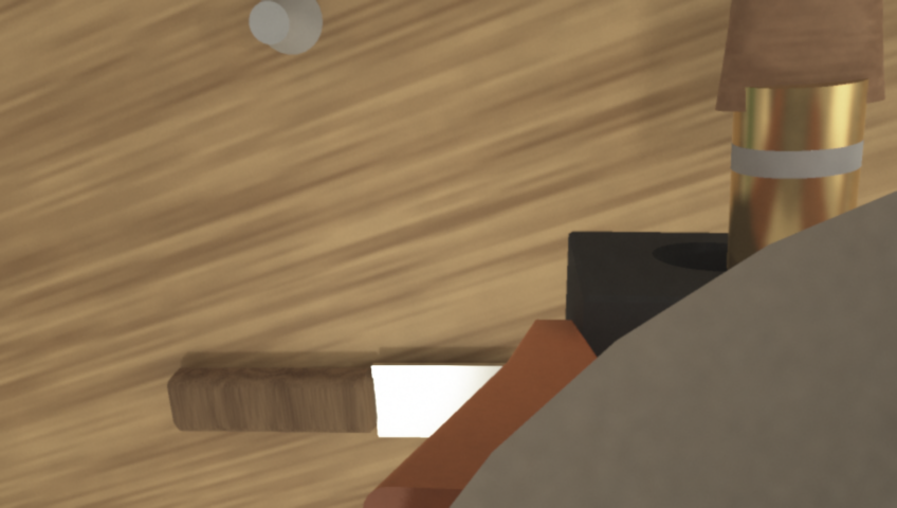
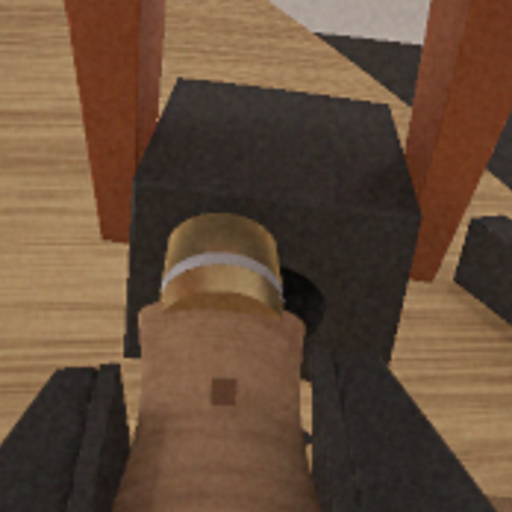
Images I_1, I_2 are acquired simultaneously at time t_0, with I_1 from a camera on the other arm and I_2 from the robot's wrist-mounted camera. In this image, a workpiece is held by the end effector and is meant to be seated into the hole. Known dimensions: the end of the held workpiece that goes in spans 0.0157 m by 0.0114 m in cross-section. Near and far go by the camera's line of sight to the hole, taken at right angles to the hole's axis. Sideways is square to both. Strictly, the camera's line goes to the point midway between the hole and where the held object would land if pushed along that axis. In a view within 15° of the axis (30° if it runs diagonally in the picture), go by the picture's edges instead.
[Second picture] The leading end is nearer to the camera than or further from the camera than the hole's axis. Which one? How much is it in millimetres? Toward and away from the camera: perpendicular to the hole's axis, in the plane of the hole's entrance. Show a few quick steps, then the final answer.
The second picture: leading end at (222, 248), hole at (266, 305)
The first picture: leading end at (787, 272), hole at (715, 256)
Let g be the gap along the axis, d the offset away from the second picture's camera, and s the offset to the right in the second picture
s ≈ -7.4 mm
In the second picture it looks -7.8 mm out along the axis: 0.48 g + 0.87 d + 0.05 s = -7.8
In the first picture it looks -1.3 mm out along the axis: 0.95 g + 0.29 d - 0.08 s = -1.3
Solving: g = 0.7 mm, d = -8.9 mm
Answer: 8.9 mm nearer
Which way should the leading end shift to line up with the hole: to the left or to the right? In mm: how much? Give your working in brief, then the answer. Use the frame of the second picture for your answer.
Leading end at (222, 248), hole at (266, 305)
Gap along the axis ≈ 0.7 mm
Pushed straight in, it lands at (222, 246)
Its miss has a component of 50.2 px to the left
Scale that way ≈ 6.83 px/mm
Offset = 50.2 / 6.83 = 7.3 mm
Answer: 7.3 mm right
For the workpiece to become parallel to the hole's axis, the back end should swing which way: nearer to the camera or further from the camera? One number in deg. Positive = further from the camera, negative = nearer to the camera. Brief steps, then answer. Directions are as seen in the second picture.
Leading end at (222, 248)
50 mm back along its center line: (219, 455)
If it were straight, that would be at (183, 469)
The difference has a component of 16.9 px nearer to the camera
At about 7.99 px/mm, that's 16.9 / 7.99 = 2.1 mm
Its back end leans asin(2.1 / 50) = 2° that way, so its leading end points further from the camera
Answer: 2
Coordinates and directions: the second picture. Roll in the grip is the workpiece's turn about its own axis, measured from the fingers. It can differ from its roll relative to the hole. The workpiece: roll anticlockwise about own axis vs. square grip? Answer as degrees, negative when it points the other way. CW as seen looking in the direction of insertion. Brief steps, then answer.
Across its leading end, its midline runs from (171, 244) to (273, 252)
Square in the fingers, that would run from (171, 251) to (273, 245)
So it's rolled about 8° clockwise
Answer: -8
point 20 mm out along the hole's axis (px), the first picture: (728, 118)
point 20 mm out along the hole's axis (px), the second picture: (260, 380)
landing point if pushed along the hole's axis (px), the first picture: (786, 277)
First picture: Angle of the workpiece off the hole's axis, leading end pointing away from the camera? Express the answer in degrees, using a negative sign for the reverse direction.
3
